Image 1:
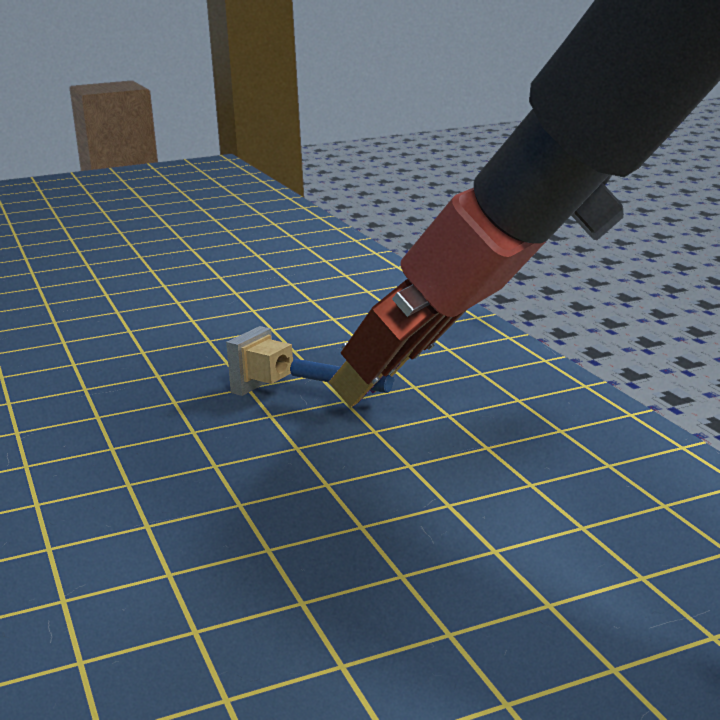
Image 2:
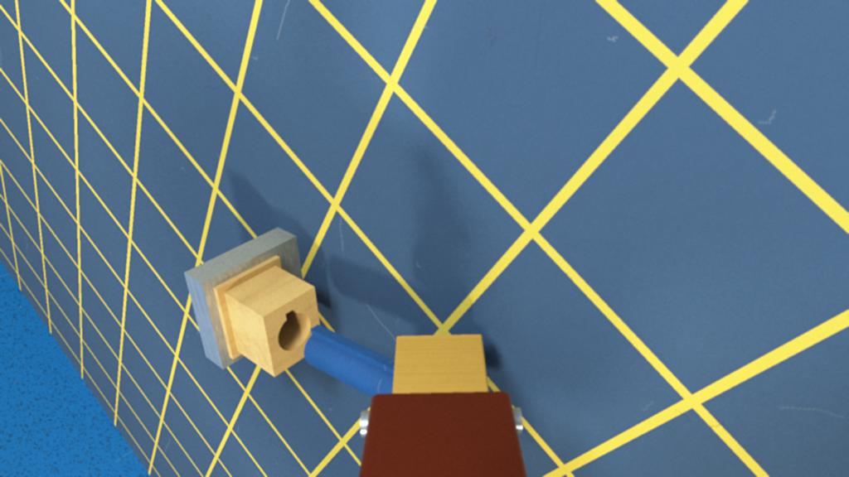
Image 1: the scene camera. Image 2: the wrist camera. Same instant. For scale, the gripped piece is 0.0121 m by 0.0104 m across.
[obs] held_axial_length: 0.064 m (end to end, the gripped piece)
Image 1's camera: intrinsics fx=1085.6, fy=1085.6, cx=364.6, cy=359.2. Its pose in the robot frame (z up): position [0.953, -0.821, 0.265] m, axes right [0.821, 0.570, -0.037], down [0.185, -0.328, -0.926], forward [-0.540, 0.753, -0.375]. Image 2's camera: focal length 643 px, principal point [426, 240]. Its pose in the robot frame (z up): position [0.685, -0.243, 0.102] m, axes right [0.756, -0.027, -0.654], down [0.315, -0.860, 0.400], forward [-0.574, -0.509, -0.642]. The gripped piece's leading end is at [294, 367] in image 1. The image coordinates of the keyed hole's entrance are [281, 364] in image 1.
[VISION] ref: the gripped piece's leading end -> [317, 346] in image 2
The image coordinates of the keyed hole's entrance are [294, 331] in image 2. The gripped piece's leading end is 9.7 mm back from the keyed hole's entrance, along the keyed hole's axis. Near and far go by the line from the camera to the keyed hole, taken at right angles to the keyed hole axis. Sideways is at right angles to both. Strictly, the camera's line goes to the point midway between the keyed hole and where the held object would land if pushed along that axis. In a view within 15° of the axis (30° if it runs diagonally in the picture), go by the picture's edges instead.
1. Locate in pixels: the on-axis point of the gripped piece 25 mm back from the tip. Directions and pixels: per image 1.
[330, 373]

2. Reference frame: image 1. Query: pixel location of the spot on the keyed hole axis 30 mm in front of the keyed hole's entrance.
[321, 373]

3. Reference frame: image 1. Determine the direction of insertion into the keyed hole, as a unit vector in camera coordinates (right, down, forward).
[-0.82, -0.19, 0.54]

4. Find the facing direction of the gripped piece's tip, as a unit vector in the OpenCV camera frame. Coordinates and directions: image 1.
[-0.88, -0.15, 0.46]

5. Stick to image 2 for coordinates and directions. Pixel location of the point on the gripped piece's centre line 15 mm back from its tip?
[353, 364]

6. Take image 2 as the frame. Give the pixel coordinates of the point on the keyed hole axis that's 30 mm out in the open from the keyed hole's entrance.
[368, 377]

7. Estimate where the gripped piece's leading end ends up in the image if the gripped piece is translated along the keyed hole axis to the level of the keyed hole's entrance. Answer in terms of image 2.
[295, 332]

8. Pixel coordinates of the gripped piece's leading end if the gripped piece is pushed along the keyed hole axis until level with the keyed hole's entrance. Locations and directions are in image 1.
[281, 364]

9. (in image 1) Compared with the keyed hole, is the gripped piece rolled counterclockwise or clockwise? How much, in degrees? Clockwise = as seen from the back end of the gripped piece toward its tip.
0°

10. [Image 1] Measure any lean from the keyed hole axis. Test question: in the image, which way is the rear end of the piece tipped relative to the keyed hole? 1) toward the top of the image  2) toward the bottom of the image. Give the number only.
1

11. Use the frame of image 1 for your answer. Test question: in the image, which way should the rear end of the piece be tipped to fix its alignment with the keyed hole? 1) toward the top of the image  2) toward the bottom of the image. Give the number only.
2

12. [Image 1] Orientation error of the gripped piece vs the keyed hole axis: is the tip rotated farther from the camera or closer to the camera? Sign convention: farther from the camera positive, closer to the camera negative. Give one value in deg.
-5

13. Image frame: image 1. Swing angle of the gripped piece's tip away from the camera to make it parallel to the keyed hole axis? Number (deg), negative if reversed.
5
